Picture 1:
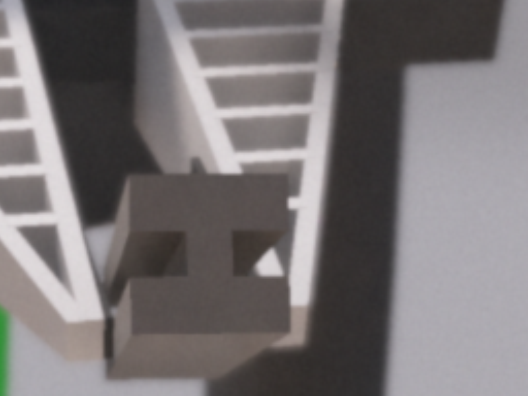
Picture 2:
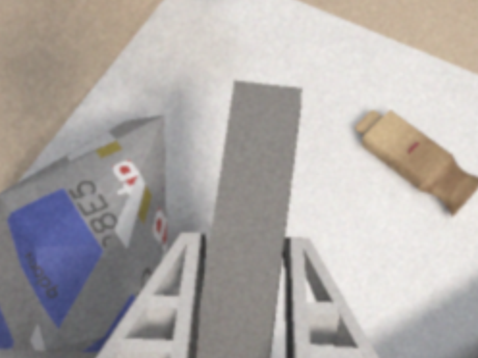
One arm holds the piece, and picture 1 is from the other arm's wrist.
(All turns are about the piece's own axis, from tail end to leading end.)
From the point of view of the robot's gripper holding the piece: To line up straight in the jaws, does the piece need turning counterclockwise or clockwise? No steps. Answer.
Clockwise
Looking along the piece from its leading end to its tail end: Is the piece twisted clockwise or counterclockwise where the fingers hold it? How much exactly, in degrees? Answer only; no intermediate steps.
Clockwise, 4.1°
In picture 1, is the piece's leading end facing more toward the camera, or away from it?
Toward
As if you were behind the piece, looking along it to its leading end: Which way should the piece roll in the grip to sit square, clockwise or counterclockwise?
Clockwise
